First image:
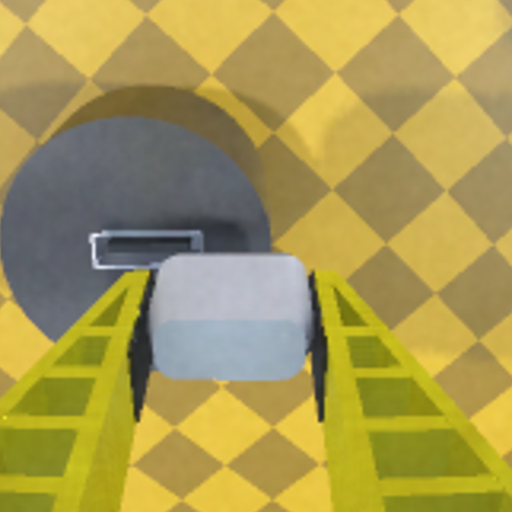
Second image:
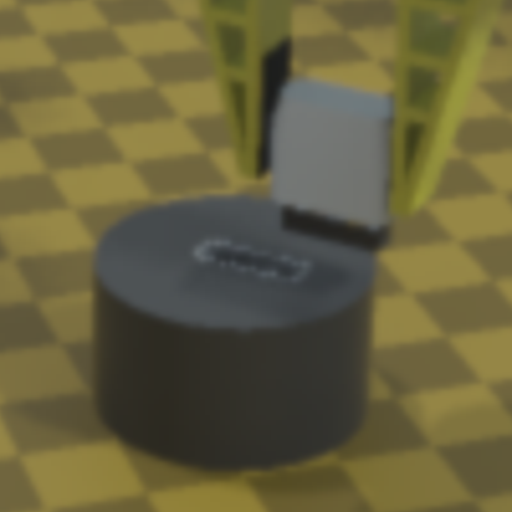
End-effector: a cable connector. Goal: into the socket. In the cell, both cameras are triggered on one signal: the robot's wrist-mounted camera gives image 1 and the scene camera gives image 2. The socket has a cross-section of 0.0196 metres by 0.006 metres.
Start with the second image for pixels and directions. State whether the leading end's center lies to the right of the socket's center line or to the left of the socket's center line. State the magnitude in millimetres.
right, 14.9 mm
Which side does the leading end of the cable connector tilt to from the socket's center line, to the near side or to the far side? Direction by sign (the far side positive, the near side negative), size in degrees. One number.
0
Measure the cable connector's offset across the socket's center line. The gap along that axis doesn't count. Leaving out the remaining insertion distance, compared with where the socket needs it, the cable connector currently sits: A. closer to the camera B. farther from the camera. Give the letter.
A
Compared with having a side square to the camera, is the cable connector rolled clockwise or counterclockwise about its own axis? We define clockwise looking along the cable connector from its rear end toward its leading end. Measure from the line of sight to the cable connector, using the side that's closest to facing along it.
clockwise
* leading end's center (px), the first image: (233, 267)
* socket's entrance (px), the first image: (147, 249)
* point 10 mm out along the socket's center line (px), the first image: (139, 273)
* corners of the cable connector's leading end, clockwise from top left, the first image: (176, 252), (290, 252), (289, 282), (178, 282)
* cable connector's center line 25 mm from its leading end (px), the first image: (229, 342)
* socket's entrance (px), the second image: (251, 260)
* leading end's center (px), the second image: (335, 236)
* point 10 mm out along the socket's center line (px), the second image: (253, 211)
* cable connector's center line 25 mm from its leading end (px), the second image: (341, 109)
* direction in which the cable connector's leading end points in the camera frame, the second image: [-0.02, 0.92, 0.39]
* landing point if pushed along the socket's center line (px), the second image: (333, 280)
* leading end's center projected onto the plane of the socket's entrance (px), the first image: (234, 246)
